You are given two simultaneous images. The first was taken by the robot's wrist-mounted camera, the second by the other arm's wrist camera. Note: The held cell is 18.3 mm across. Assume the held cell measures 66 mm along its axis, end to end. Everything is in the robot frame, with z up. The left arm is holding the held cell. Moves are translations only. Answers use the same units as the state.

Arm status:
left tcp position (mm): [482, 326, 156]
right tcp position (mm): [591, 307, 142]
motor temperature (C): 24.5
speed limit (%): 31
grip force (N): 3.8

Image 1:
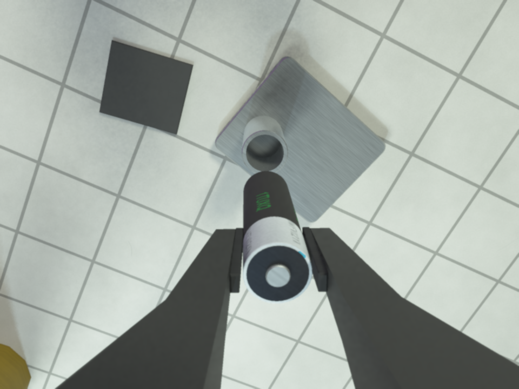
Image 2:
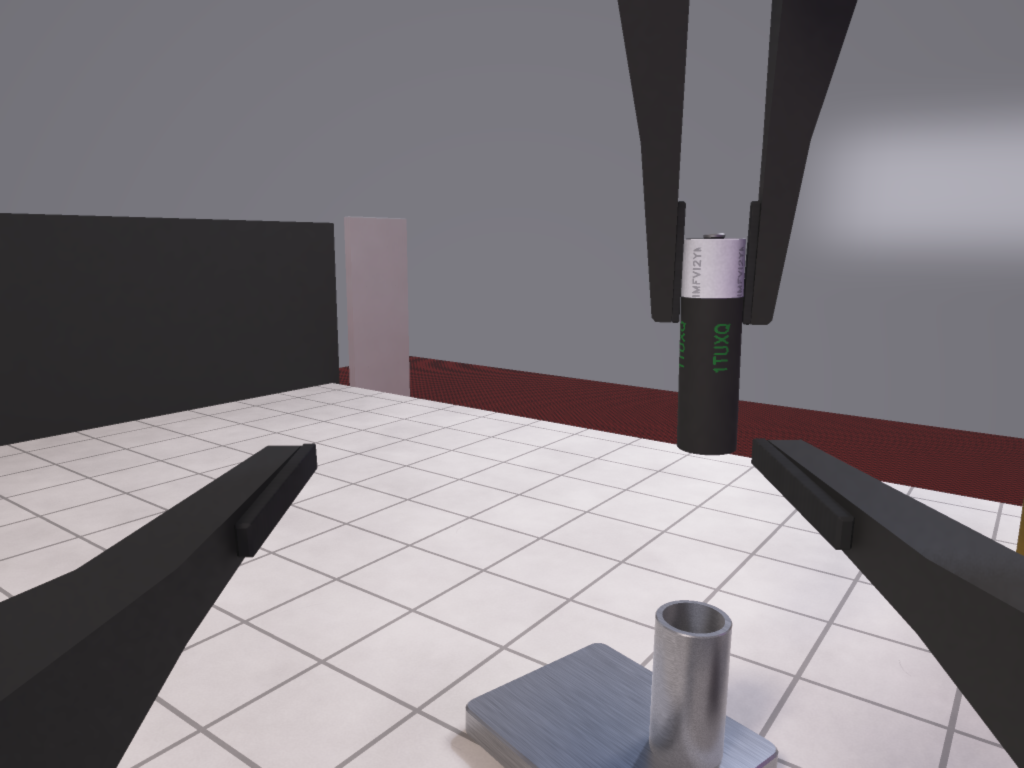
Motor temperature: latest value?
24.5 C

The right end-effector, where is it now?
[591, 307, 142]
